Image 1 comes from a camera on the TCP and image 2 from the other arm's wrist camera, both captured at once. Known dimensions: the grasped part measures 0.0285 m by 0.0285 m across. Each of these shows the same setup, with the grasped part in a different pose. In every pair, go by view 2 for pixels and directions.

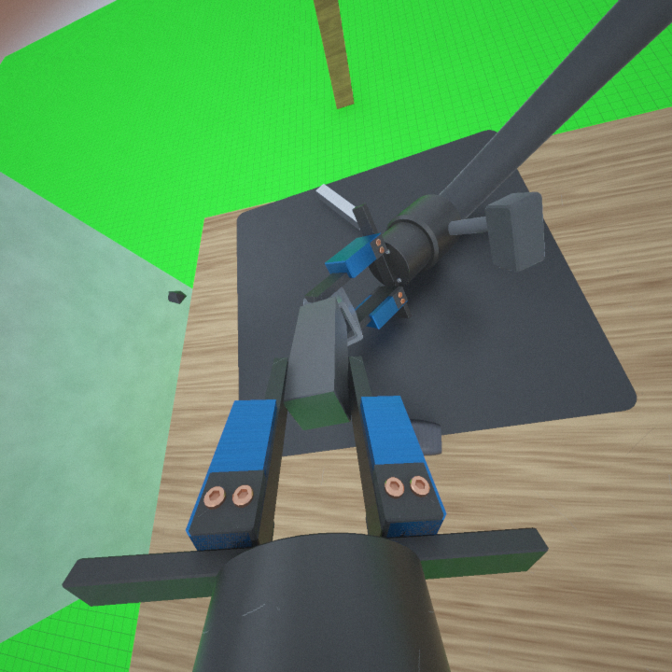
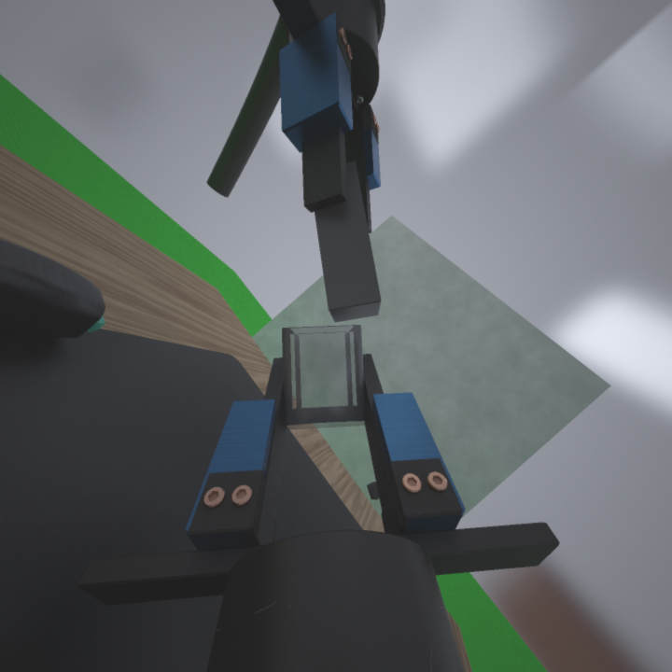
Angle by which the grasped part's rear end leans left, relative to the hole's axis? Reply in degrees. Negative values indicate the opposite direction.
+5.8
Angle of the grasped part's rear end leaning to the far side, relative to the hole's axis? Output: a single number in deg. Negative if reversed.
+7.0
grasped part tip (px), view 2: (355, 313)
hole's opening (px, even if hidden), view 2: (321, 330)
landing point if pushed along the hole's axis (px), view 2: (356, 328)

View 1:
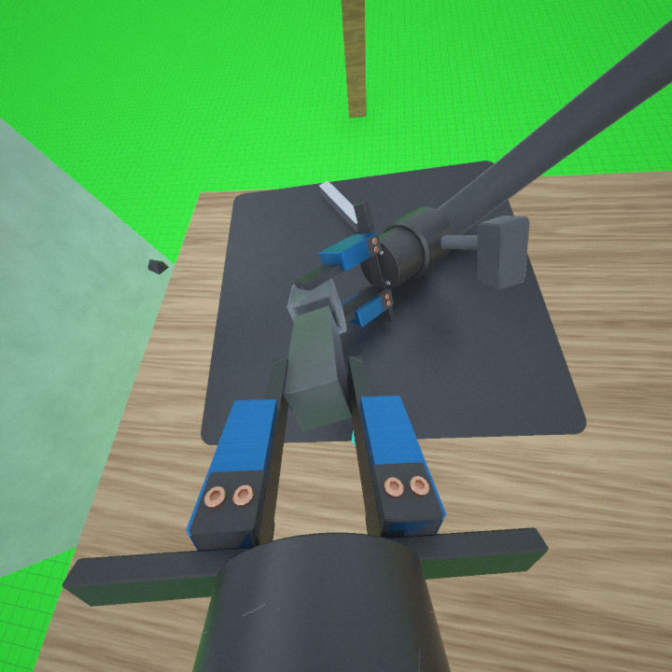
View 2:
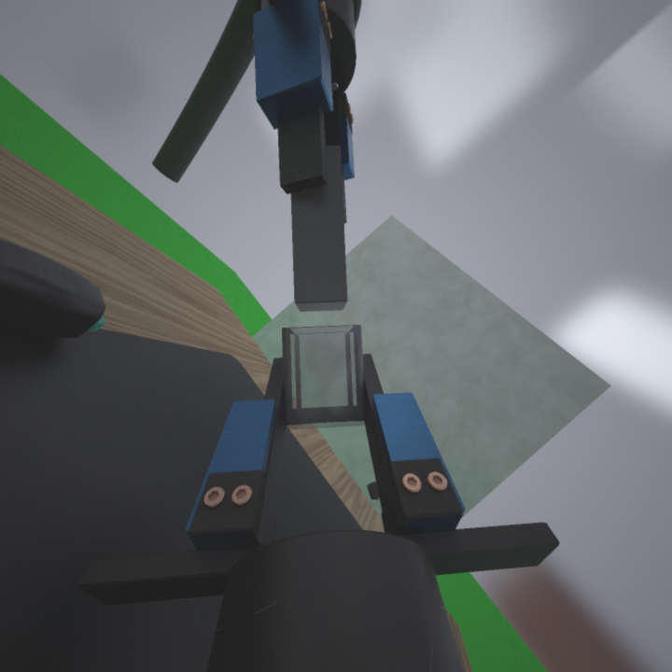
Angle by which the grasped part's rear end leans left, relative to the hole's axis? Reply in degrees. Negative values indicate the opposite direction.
0.0
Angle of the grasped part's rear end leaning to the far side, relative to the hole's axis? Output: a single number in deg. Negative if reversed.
-0.4
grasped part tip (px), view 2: (321, 307)
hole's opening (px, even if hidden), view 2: (321, 330)
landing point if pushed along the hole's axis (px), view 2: (322, 330)

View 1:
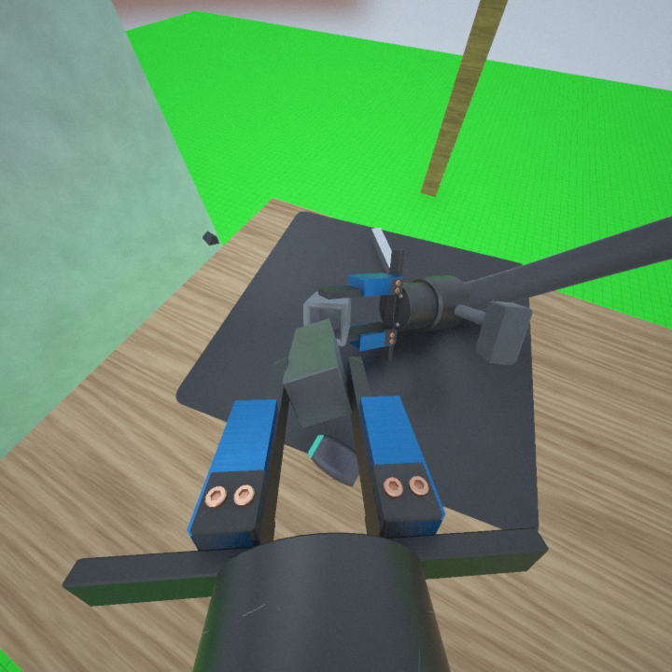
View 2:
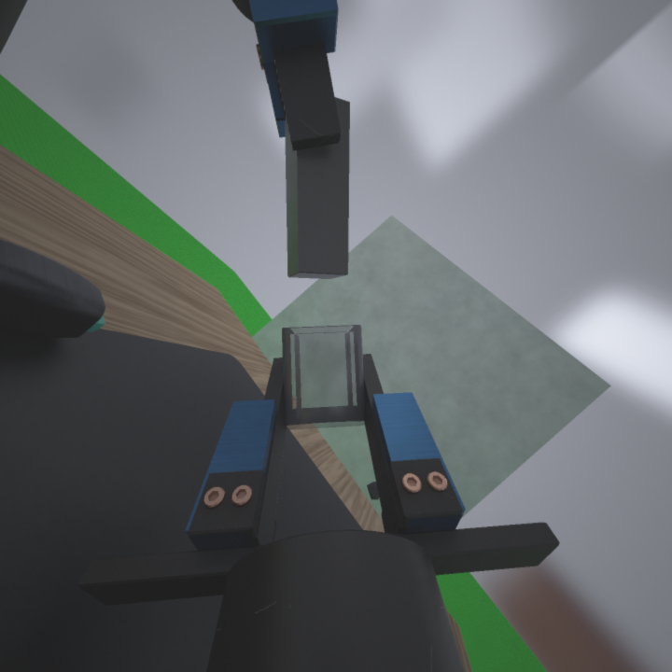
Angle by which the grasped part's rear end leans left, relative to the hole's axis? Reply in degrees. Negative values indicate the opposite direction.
-2.0
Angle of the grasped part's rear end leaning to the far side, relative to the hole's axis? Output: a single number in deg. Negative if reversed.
-11.7
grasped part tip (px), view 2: (316, 276)
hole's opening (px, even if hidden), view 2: (321, 330)
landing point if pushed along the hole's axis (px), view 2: (318, 330)

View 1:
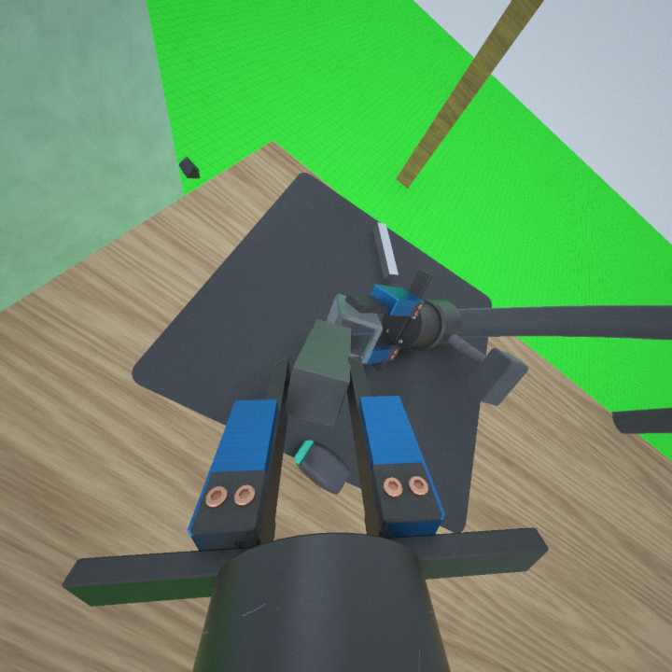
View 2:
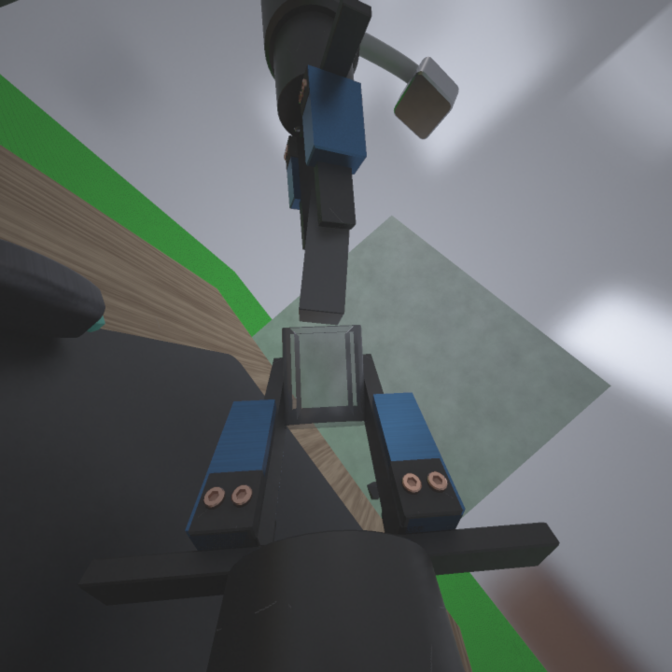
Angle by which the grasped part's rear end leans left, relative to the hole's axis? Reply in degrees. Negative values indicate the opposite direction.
-6.7
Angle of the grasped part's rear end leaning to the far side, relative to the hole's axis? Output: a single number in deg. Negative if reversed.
+8.4
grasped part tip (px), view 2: (320, 318)
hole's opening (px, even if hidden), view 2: (321, 330)
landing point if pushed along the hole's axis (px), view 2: (320, 333)

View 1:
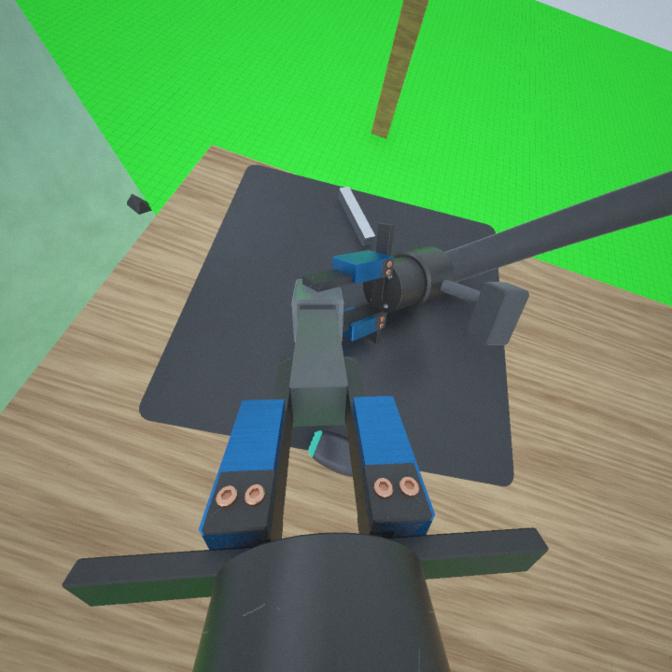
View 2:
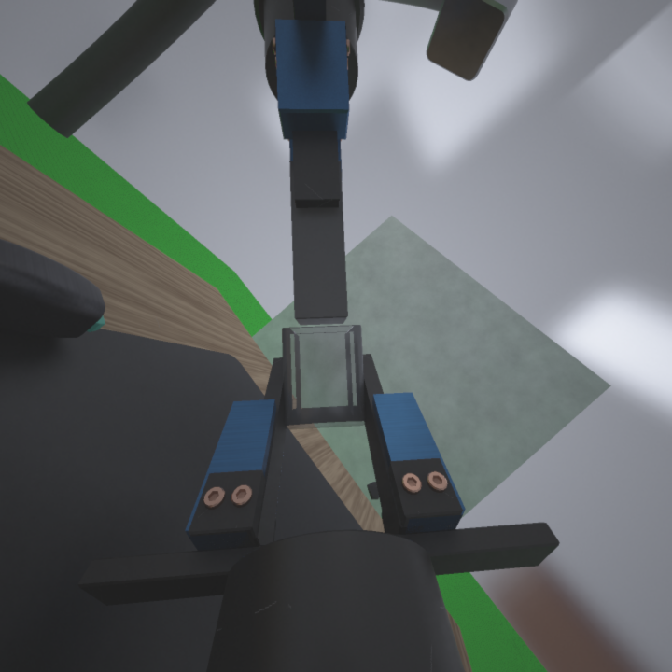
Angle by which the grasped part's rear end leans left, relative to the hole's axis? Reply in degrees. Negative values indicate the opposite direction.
0.0
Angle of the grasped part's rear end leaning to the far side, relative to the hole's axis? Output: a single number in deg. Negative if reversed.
0.0
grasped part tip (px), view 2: (321, 321)
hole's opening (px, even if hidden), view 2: (321, 330)
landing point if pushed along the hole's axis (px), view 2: (321, 330)
